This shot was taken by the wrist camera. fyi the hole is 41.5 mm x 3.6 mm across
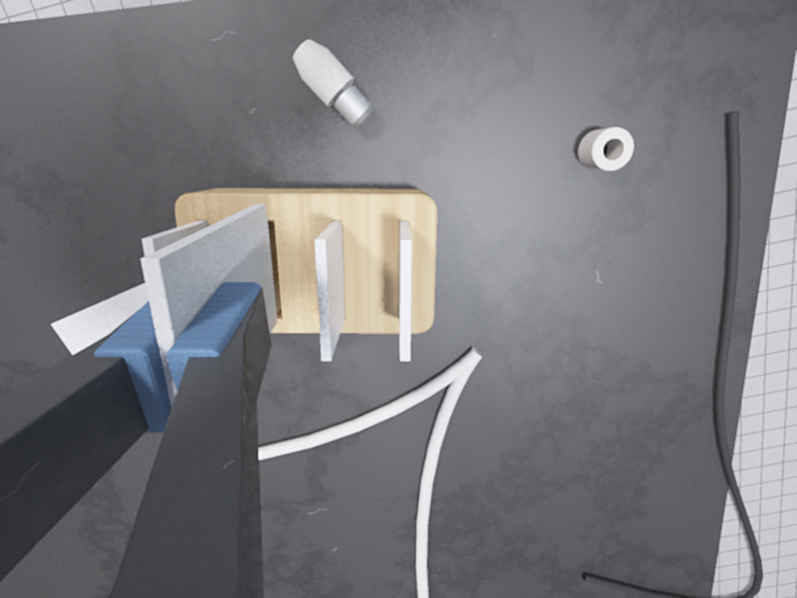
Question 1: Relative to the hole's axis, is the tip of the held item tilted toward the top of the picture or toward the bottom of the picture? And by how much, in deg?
up, 2°
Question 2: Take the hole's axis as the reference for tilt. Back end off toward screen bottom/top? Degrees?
Toward screen bottom, 2°
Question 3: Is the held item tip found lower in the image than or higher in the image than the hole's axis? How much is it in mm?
higher, 9.9 mm
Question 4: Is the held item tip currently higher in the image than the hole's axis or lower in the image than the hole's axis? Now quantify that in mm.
higher, 9.9 mm
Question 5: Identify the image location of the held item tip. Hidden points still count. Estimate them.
(267, 266)
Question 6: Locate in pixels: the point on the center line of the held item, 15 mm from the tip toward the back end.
(253, 279)
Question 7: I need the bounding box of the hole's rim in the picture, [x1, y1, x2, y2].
[265, 220, 282, 319]
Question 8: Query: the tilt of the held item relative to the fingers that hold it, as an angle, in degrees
8°
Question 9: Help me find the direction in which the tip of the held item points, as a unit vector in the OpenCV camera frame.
[0.00, -0.35, 0.94]
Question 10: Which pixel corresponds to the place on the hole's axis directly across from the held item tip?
(249, 294)
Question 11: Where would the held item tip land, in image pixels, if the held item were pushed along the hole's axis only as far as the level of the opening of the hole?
(289, 247)
